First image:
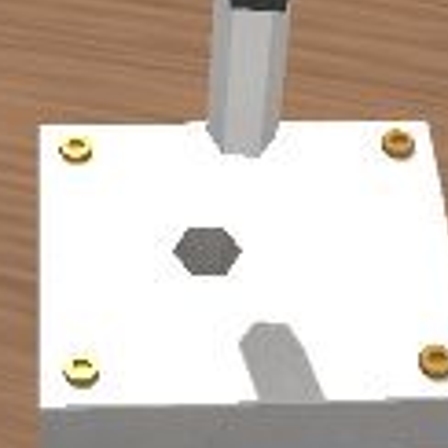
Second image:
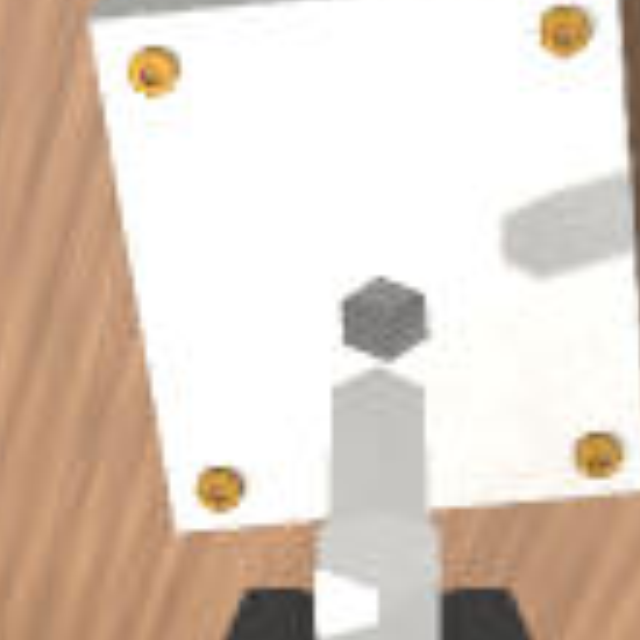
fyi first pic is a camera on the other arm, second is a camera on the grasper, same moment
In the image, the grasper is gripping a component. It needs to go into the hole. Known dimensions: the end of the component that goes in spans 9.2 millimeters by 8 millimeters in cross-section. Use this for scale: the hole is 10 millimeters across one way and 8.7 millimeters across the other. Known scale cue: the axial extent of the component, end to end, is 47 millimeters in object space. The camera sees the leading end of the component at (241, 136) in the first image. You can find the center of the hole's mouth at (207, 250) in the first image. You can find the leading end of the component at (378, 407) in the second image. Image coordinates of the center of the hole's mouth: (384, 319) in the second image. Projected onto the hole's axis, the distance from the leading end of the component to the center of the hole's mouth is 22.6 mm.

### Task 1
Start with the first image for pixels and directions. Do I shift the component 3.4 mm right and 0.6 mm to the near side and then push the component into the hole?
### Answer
No. That move goes the wrong way. Twist the component 6 degrees counterclockwise, as seen from its tail end. Move the component 3.4 mm left and 0.6 mm to the near side. Then guide it straight in.
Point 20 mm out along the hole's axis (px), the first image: (214, 152)
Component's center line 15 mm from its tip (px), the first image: (248, 53)
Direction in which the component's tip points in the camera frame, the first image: [0.02, 0.61, 0.79]
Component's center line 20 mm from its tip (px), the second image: (378, 539)
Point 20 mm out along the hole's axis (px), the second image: (384, 424)
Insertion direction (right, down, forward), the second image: [0.00, -0.34, 0.94]
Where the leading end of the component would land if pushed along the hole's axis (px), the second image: (378, 289)
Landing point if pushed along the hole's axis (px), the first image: (231, 249)

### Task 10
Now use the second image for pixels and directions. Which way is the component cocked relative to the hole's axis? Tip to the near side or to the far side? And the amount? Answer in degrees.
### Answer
0 degrees

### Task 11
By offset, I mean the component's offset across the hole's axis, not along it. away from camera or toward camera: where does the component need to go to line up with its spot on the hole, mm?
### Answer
away from camera, 3.4 mm

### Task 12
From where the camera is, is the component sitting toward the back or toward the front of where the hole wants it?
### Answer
front
